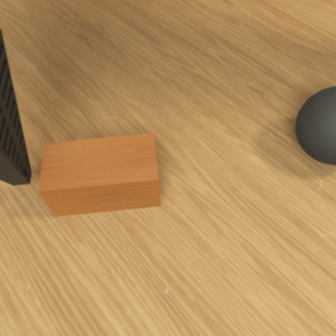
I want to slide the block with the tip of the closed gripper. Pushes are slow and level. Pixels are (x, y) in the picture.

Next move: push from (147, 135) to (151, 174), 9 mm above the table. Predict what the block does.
It slides, and turns clockwise by about 30° (seen from above).

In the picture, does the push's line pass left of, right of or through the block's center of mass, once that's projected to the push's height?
Right of it

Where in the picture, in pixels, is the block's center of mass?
(104, 175)

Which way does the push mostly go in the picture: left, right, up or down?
down
